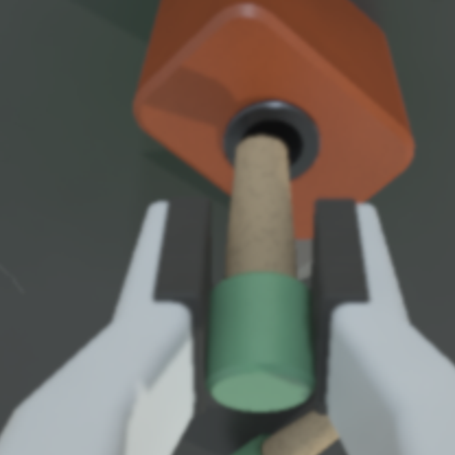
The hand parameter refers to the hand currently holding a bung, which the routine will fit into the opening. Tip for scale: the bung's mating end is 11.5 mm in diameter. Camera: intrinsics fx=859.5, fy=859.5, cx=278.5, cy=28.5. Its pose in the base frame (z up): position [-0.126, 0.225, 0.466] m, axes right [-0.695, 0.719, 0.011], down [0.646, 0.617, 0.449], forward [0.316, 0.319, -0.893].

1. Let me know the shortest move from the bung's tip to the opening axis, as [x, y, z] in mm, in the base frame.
[0.4, 3.1, 0.0]
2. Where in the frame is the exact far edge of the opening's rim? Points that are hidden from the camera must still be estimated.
(271, 171)
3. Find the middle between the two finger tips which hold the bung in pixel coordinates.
(261, 254)
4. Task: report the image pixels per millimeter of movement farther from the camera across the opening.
4.4
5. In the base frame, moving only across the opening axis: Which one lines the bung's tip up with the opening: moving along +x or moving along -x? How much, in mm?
0.4 mm +x
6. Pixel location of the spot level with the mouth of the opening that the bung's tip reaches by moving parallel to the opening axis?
(261, 134)
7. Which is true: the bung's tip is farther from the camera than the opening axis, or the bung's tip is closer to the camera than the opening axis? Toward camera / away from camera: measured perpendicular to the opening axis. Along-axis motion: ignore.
closer
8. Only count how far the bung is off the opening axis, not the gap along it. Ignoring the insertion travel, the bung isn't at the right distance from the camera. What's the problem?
It's too close to the camera.
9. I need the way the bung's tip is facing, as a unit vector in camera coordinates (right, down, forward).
[-0.01, -0.72, 0.69]
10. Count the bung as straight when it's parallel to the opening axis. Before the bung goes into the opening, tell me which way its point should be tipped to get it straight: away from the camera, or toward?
Away
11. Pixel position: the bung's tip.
(261, 152)
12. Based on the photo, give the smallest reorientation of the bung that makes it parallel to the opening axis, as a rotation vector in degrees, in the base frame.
[14, -14, 0]
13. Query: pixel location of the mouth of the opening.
(272, 145)
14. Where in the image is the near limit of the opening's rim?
(272, 118)
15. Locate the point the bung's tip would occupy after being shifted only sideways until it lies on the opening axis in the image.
(272, 163)
